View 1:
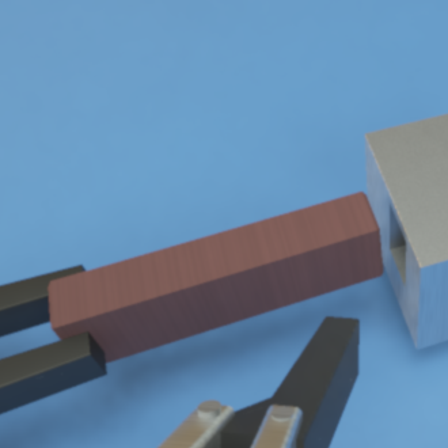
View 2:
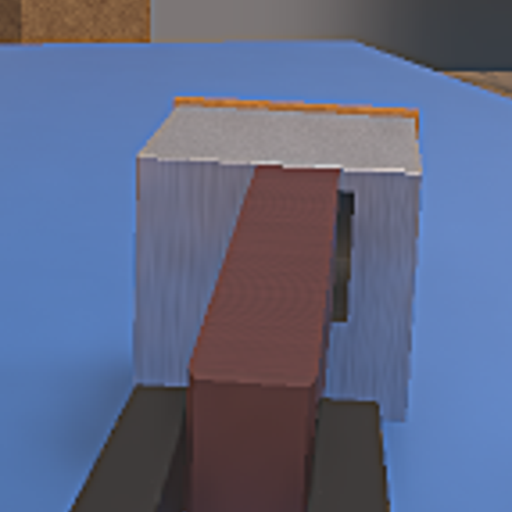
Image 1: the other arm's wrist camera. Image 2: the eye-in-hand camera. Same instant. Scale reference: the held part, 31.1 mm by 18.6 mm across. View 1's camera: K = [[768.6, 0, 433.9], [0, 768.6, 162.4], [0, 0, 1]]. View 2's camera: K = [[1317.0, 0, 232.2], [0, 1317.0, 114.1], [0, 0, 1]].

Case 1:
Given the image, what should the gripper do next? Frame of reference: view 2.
Swing the held part's back end 2.3° toward the viewer, pivoting on its tip. Move the held part 4.3 mm to the right and 7.3 mm away from the viewer. Then guide it straight in.
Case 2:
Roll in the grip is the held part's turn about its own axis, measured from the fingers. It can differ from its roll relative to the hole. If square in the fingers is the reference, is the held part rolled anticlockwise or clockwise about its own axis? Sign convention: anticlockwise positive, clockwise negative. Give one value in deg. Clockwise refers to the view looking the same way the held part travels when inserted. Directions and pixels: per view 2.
0.0
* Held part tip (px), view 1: (375, 233)
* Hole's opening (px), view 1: (397, 246)
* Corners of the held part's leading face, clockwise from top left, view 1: (366, 194), (379, 228), (383, 270), (371, 238)
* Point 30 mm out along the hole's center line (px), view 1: (322, 267)
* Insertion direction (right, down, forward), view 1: [0.94, -0.24, 0.26]
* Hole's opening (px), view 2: (309, 254)
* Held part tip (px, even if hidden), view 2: (295, 231)
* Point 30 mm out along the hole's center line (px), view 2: (302, 296)
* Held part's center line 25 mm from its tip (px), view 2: (288, 268)
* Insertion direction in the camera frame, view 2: [0.11, -0.19, 0.98]
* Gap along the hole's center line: 7.9 mm
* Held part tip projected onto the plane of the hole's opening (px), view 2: (297, 221)
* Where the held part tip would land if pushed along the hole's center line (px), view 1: (395, 228)
